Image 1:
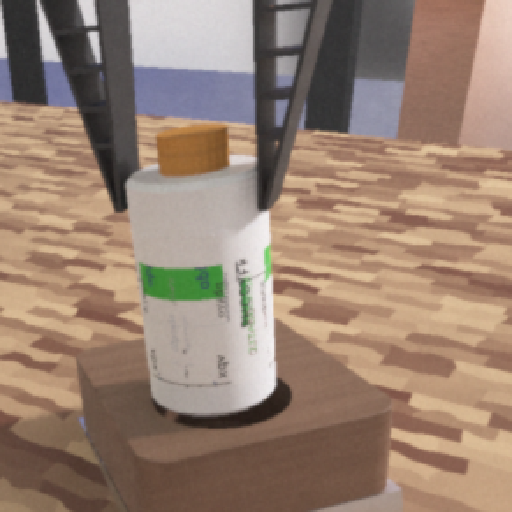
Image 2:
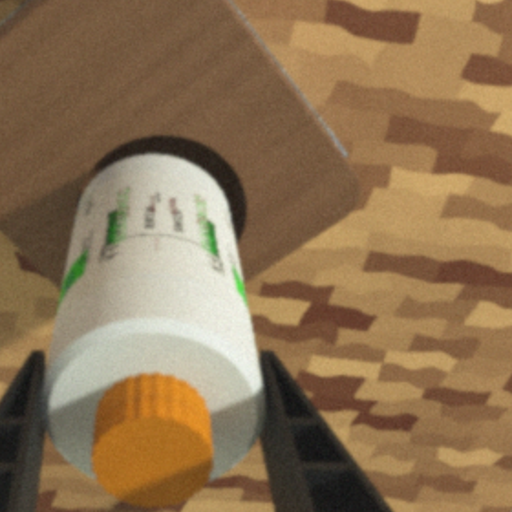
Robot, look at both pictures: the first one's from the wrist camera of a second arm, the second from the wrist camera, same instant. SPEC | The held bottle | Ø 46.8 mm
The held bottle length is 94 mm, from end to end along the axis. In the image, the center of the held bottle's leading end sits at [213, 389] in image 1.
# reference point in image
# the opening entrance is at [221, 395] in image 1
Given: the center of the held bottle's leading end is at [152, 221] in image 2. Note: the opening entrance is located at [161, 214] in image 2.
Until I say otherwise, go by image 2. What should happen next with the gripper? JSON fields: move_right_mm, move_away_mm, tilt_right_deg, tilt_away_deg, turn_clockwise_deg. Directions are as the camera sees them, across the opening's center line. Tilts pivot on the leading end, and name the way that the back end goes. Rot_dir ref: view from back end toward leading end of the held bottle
{"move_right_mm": 2.9, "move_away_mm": -0.7, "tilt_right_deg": 2, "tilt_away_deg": -1, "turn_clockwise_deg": 0}
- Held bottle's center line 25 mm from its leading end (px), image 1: [208, 328]
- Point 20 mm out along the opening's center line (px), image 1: [219, 347]
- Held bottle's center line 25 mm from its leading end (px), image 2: [152, 265]
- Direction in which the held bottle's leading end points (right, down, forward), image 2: [0.03, -0.40, 0.92]
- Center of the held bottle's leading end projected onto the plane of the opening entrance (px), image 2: [152, 216]
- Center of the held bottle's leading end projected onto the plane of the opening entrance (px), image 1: [213, 396]
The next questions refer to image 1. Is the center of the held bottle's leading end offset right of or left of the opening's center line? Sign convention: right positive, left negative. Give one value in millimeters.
-3.0
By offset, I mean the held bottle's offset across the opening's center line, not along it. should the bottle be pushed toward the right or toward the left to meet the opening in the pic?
toward the right
